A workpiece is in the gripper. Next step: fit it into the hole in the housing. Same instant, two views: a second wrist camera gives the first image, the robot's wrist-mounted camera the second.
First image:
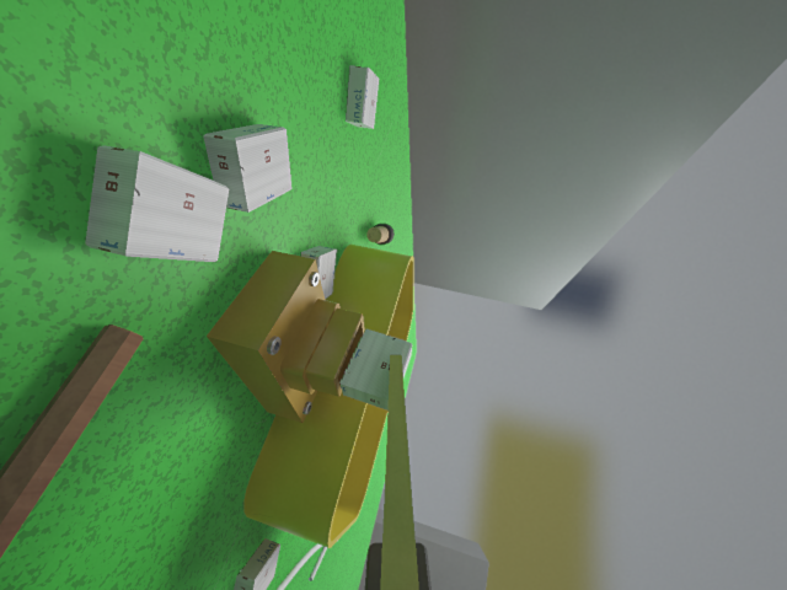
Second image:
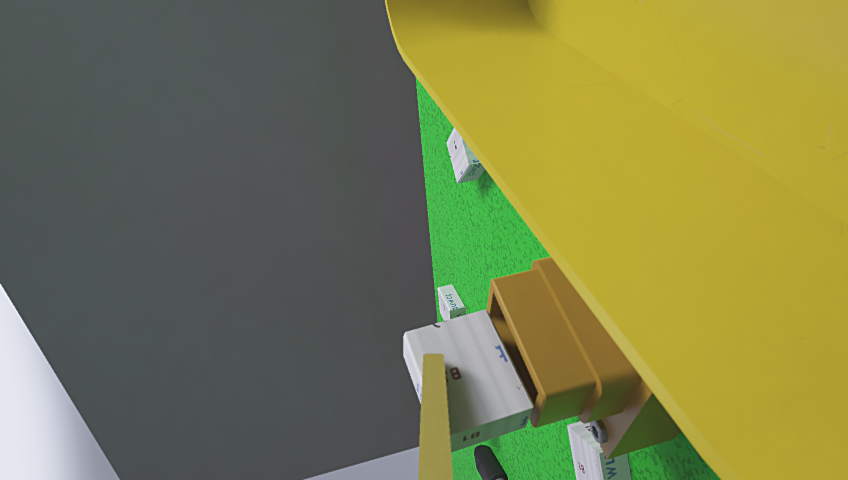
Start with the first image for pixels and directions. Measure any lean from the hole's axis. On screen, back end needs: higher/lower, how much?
Higher, 3°
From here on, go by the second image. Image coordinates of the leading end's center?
(507, 365)
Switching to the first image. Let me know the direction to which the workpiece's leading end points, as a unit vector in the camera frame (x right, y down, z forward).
[-0.95, -0.26, 0.20]
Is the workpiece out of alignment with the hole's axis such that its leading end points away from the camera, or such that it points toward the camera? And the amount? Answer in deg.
0°
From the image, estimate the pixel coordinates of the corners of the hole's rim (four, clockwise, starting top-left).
(361, 320), (363, 335), (341, 389), (337, 377)
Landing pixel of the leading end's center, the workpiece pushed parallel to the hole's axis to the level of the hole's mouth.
(349, 359)
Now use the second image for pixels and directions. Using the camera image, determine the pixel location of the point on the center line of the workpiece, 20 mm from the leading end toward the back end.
(422, 392)
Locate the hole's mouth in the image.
(511, 351)
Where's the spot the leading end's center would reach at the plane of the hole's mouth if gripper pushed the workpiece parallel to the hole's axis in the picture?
(515, 363)
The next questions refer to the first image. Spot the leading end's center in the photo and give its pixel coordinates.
(353, 360)
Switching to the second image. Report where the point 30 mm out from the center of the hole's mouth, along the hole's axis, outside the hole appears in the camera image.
(382, 385)
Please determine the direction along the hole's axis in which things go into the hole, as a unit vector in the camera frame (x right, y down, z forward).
[0.96, -0.21, 0.18]
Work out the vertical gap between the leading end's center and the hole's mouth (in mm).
1.9 mm
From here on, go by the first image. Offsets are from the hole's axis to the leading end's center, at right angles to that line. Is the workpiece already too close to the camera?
Yes
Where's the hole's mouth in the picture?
(351, 354)
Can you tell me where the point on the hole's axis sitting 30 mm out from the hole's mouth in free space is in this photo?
(423, 373)
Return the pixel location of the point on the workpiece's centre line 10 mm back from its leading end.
(377, 368)
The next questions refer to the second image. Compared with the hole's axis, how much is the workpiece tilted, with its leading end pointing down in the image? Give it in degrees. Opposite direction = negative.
-2
